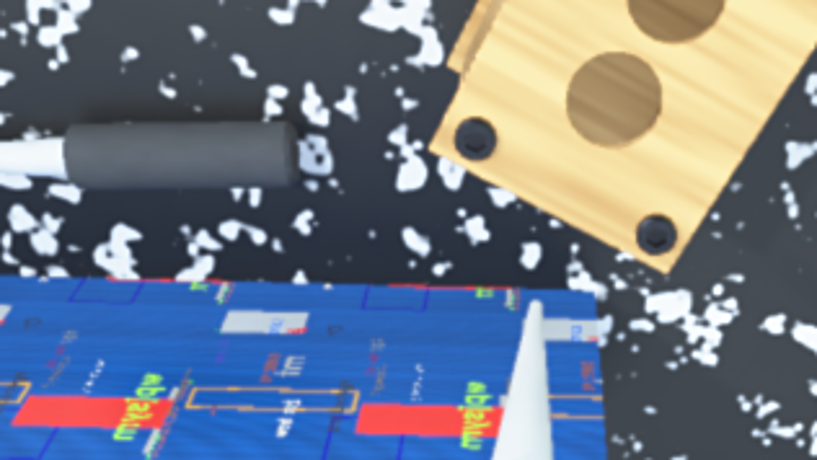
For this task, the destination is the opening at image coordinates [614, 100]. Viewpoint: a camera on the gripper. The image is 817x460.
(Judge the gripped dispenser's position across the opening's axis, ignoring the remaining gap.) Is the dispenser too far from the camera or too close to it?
Too far from the camera, by 11 mm.
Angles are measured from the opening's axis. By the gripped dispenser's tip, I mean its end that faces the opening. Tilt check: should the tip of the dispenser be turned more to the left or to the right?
left
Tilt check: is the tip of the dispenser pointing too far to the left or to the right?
right
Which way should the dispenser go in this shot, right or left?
It should go right.
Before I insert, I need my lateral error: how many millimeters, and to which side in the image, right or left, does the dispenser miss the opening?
12 mm, left
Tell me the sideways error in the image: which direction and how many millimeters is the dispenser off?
Left, 12 mm
